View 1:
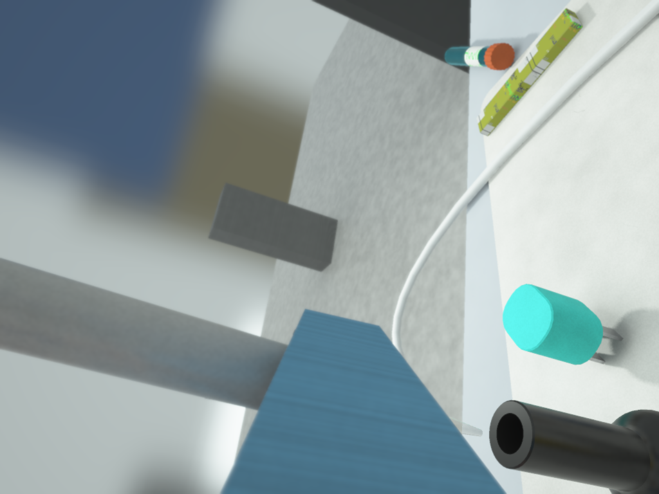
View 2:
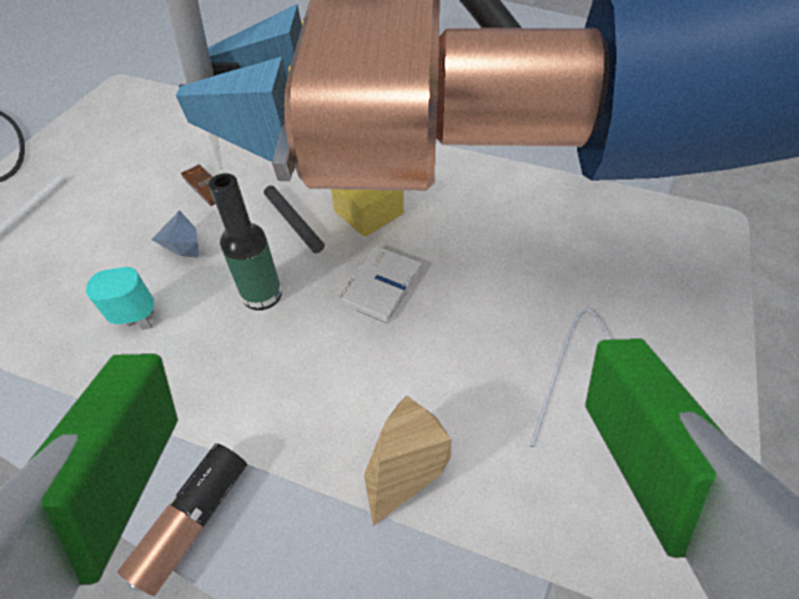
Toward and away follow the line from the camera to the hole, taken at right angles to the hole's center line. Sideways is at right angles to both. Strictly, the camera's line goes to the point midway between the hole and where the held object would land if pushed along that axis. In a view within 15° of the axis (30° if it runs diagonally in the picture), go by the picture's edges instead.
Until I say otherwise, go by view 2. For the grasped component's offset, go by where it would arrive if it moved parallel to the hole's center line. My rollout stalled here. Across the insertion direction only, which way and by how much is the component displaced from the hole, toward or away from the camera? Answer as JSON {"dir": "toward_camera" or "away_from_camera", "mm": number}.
{"dir": "toward_camera", "mm": 0.9}

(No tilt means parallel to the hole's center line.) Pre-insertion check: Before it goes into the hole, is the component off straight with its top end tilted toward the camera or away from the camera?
Its top end is tilted 5.5° away from the camera.

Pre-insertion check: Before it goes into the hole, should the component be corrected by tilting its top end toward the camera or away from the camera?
Its top end should be tilted 5.5° toward the camera.

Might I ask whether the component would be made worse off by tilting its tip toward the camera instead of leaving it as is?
Yes

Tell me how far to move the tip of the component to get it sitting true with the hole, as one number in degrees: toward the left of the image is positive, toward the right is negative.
-5.4°

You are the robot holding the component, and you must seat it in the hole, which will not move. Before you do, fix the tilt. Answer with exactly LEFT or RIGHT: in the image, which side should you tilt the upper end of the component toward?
LEFT

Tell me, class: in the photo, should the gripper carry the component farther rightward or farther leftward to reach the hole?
It should carry it farther leftward.

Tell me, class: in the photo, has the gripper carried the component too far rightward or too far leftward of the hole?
It has carried it too far rightward.
